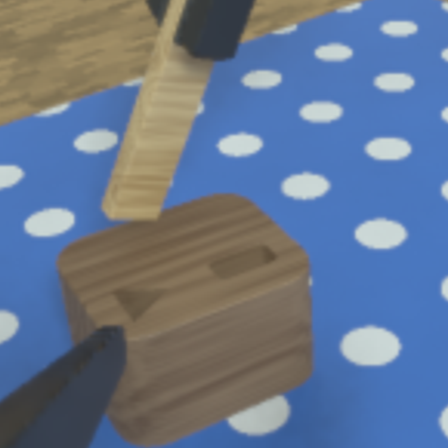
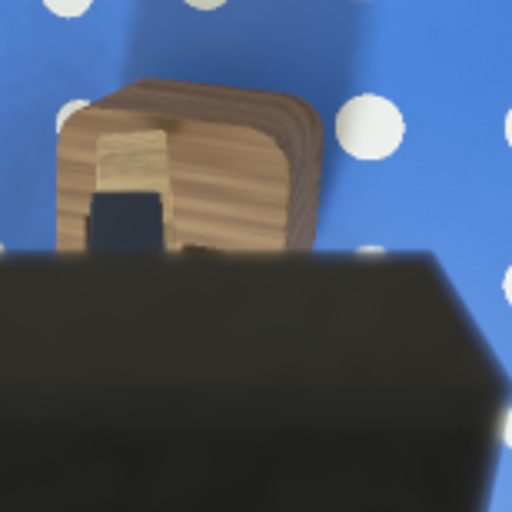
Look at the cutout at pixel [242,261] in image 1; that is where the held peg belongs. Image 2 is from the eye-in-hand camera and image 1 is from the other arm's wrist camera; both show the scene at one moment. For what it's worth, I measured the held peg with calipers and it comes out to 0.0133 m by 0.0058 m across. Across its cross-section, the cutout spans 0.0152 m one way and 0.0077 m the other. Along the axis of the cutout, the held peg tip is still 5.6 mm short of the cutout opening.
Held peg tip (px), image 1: (129, 213)
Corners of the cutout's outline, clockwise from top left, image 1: (205, 264), (263, 242), (279, 258), (221, 281)
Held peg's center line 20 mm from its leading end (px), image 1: (154, 141)
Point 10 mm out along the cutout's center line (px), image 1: (239, 225)
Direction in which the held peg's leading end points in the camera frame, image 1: [-0.37, 0.84, 0.41]
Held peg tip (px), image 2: (133, 145)
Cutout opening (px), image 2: (214, 265)
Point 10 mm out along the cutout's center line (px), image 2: (198, 283)
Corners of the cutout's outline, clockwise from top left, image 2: (180, 242), (250, 254), (248, 289), (179, 276)
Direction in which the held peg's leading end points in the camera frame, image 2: [0.00, -0.41, 0.91]
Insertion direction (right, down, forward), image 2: [0.39, -0.27, 0.88]
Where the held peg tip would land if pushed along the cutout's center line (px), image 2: (143, 138)
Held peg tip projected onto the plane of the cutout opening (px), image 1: (132, 232)

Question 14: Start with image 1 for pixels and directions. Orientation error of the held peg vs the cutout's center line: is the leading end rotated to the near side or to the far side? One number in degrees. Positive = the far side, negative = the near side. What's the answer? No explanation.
-2

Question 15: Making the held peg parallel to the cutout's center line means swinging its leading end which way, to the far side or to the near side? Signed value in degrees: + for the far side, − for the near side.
2

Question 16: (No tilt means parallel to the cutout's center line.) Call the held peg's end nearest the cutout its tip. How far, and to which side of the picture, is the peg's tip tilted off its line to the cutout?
24° to the left

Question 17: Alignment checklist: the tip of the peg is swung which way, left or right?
left

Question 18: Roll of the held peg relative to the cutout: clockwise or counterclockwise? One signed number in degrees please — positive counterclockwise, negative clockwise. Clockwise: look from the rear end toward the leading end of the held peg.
5

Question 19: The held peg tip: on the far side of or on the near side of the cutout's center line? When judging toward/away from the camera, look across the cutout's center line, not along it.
Far side

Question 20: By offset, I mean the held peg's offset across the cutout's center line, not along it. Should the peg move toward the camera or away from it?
toward

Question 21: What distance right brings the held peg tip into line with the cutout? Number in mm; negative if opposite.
24.8

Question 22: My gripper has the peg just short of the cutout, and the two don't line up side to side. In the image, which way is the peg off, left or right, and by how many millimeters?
Left, 24.8 mm

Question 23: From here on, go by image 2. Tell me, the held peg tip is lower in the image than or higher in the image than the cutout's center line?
Higher

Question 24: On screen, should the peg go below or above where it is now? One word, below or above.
below

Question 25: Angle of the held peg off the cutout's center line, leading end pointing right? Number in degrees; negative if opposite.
-23
